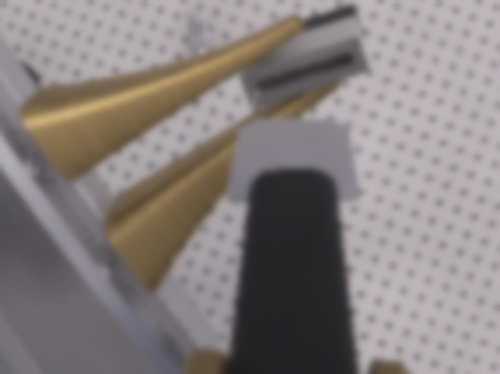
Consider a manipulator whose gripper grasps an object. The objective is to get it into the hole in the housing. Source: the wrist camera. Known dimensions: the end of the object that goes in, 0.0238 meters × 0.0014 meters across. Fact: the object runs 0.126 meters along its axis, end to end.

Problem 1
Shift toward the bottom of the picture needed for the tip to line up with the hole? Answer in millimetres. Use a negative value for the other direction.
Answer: -4.7
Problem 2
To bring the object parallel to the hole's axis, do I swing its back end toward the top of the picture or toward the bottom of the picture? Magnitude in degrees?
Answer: up, 1 degree
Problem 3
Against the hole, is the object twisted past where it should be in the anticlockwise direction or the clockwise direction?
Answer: clockwise
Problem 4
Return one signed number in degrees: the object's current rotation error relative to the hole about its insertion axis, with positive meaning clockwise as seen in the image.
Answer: 18
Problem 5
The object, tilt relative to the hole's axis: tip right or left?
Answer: left
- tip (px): (294, 120)
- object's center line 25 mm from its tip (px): (293, 157)
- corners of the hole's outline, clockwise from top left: (254, 82), (350, 51), (354, 63), (258, 93)
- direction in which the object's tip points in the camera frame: [-0.08, -0.31, 0.95]
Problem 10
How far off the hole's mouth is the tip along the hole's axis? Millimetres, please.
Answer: Can't tell exactly when looking along the axis: probably 8 to 32 mm. A side view would settle it.
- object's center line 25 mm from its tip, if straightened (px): (289, 156)
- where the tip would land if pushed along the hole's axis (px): (298, 91)
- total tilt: 2 degrees
